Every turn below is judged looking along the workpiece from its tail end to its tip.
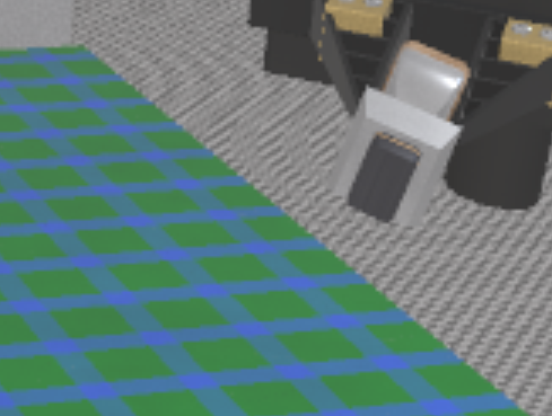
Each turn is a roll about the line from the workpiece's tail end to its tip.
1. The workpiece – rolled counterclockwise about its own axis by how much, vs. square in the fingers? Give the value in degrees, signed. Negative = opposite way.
14

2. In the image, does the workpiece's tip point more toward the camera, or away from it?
toward
